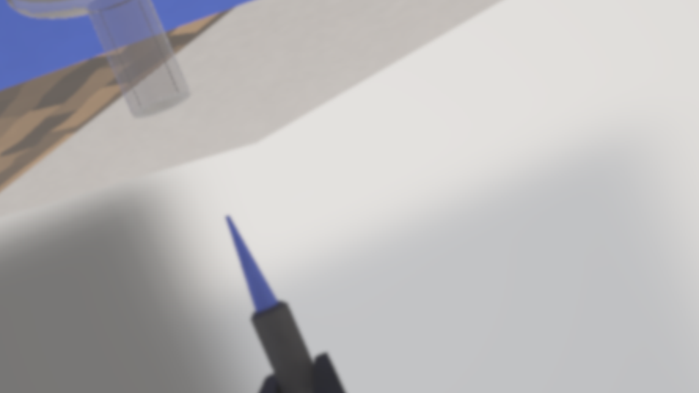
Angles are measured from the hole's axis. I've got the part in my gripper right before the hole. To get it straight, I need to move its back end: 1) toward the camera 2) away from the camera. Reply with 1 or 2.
1
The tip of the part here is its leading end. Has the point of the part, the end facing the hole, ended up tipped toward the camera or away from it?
Toward the camera
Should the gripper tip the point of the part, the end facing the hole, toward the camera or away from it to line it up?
Away from it
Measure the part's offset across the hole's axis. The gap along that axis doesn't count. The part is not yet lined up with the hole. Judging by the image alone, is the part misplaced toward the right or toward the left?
Toward the right
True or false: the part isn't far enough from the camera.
False
